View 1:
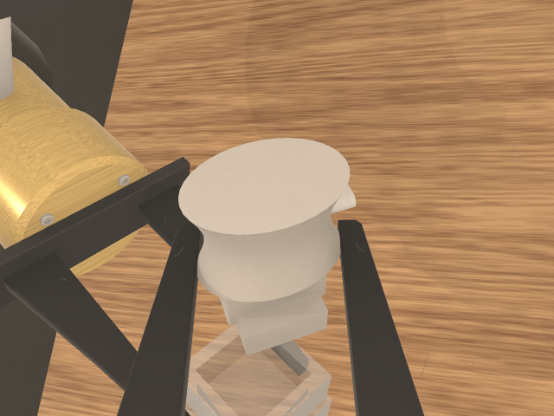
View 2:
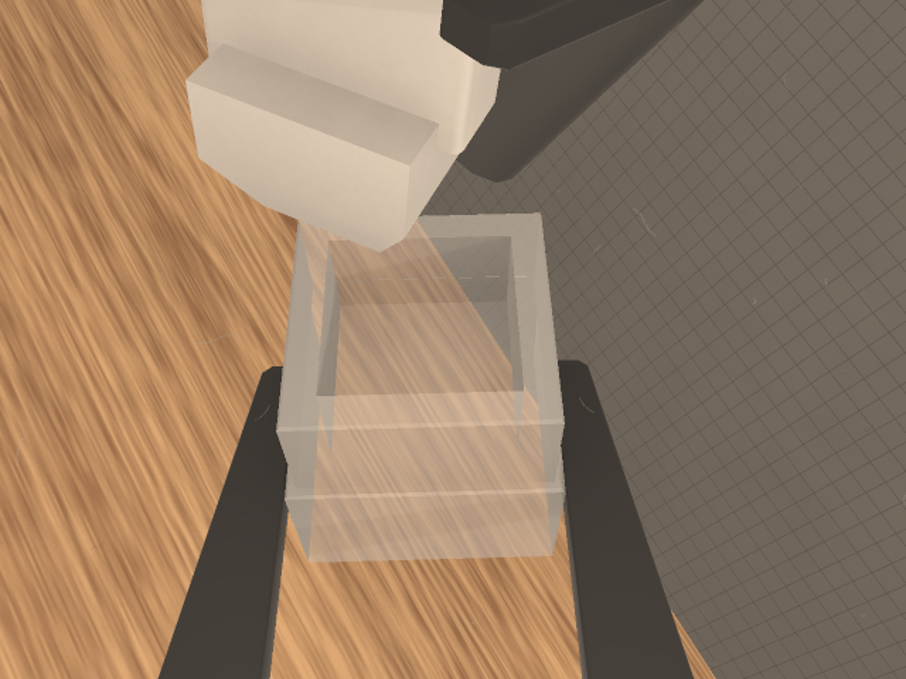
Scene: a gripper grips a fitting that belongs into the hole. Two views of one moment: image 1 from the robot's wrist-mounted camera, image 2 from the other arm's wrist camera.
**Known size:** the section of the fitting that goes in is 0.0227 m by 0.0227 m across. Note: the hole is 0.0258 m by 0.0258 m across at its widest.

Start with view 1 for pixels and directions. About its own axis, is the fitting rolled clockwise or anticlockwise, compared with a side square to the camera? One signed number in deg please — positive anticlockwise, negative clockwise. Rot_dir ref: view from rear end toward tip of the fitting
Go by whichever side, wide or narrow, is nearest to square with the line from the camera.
16.2

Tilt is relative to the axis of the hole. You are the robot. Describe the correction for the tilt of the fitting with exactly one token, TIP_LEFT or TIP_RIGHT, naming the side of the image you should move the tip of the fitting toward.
TIP_LEFT

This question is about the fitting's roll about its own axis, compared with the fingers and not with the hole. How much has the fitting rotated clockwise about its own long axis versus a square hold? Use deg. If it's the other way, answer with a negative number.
-19.2

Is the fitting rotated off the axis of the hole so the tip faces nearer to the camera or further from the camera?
further

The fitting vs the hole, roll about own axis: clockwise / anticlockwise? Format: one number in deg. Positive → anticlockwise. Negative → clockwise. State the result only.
-24.8

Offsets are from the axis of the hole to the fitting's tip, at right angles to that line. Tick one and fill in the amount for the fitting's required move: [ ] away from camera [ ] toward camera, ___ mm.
Toward camera, 4.4 mm

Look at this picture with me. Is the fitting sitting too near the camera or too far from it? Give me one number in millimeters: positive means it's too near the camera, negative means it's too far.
-4.4 mm
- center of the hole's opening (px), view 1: (253, 371)
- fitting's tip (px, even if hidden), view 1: (274, 321)
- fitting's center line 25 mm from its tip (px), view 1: (271, 274)
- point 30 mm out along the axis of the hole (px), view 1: (255, 318)
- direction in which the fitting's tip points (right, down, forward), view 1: [0.03, 0.65, 0.76]
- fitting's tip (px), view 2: (351, 188)
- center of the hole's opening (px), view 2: (419, 310)
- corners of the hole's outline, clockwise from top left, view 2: (328, 240), (511, 235), (524, 390), (316, 396)
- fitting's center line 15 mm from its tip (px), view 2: (352, 79)
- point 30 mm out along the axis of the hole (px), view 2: (408, 138)
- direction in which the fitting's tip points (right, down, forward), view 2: [-0.10, 0.58, 0.81]
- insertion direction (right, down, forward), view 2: [0.01, 0.58, 0.81]
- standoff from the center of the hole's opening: 22.1 mm
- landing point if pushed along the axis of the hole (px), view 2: (368, 307)
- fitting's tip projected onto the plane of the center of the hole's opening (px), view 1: (270, 360)

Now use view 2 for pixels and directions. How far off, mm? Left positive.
6.8 mm

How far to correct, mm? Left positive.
-6.8 mm

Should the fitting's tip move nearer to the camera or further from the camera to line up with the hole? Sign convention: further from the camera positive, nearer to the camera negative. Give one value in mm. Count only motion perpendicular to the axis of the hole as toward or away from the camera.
-1.5

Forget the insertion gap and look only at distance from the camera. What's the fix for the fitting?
Move it toward the camera.
